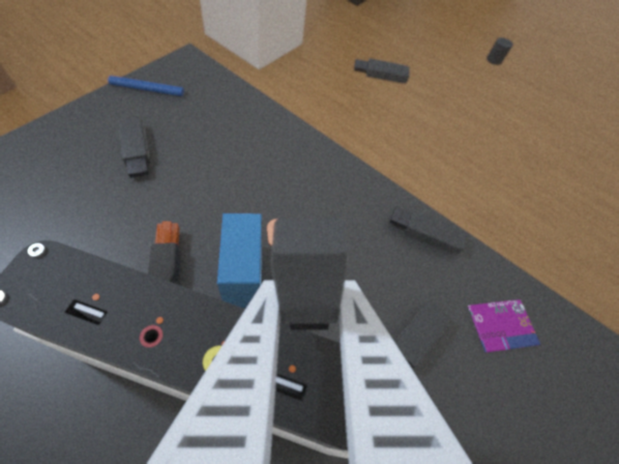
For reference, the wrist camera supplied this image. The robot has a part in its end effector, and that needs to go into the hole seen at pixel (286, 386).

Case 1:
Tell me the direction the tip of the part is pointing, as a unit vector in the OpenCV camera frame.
[0.00, 0.57, 0.83]
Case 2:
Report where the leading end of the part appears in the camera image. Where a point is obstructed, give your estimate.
[309, 323]
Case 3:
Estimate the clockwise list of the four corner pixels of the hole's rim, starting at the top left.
[270, 371], [308, 384], [303, 401], [264, 387]
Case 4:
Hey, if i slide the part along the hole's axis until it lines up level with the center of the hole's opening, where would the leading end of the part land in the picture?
[306, 331]
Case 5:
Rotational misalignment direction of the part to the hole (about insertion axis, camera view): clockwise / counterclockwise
counterclockwise
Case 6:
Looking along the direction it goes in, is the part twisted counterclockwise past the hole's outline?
Yes.
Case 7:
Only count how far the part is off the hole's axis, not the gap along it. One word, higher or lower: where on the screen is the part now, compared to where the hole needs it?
higher
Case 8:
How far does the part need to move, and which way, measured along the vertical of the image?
17.2 mm toward the bottom
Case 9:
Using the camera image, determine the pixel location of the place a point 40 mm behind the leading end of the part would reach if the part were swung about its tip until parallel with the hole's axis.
[329, 271]
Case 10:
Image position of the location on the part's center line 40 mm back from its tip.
[309, 259]
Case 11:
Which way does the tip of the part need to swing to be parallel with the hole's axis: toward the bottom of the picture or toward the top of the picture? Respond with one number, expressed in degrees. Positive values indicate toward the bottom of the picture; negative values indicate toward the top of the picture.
-4
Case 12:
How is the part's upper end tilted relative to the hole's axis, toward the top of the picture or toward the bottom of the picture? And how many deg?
up, 4°
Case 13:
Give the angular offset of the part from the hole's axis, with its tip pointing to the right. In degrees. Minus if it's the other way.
+6
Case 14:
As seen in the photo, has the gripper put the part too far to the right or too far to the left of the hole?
It has put it too far to the right.
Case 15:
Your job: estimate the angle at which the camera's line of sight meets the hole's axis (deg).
8°
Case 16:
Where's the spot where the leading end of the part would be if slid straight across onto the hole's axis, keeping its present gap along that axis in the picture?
[288, 381]
